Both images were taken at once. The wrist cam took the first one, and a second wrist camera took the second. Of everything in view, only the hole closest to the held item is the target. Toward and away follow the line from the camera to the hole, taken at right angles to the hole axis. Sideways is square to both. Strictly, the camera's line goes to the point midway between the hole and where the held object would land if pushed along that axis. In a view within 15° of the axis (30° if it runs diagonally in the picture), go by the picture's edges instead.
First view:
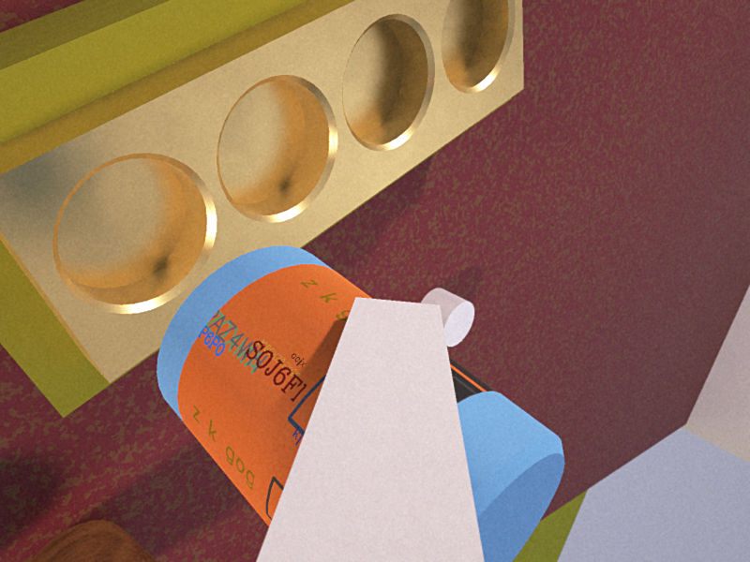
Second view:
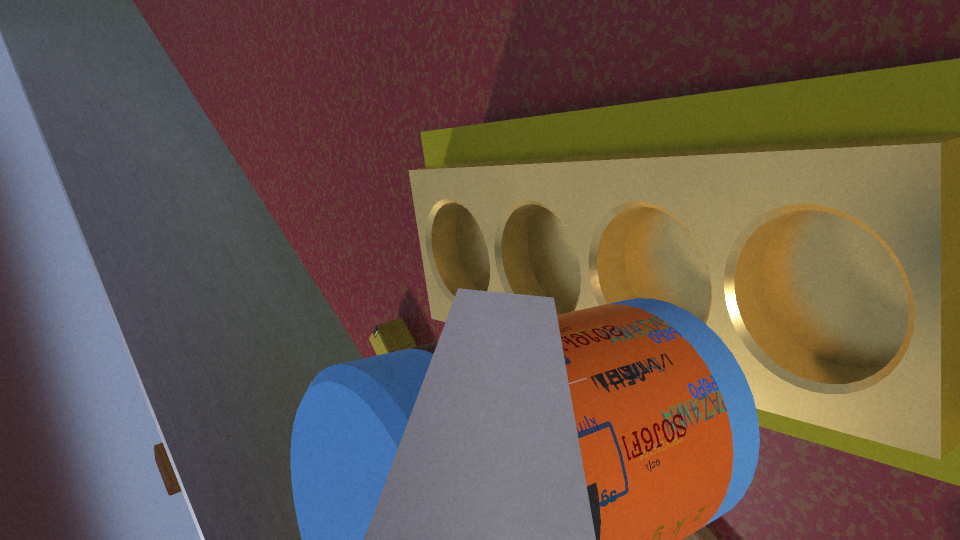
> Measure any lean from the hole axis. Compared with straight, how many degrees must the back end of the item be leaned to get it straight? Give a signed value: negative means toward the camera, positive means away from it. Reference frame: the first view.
-5°
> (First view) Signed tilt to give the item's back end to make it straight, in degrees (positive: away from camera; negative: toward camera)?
-5°
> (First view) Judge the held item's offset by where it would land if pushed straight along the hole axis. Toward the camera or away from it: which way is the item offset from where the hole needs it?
Toward
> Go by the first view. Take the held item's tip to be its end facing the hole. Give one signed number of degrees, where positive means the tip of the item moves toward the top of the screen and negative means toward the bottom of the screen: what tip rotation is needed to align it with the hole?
-5
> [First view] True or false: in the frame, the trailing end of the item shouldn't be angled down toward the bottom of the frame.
True
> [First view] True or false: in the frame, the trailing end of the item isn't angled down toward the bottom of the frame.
False
